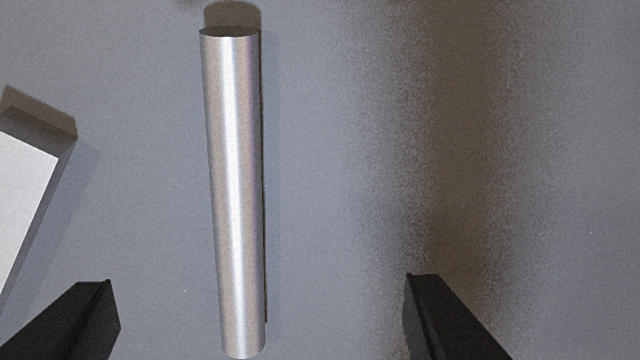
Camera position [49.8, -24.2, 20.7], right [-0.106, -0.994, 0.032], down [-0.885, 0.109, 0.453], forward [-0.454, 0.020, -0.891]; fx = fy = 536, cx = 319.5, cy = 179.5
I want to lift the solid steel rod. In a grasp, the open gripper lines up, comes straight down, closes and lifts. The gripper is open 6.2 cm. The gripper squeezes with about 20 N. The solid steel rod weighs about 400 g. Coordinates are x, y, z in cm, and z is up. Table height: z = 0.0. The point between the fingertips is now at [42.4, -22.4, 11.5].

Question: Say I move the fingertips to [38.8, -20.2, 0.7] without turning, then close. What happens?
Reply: It's held firmly, and lifts cleanly.

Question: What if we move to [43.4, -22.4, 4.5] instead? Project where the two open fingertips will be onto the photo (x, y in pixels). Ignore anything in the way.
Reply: [174, 137] and [365, 134]
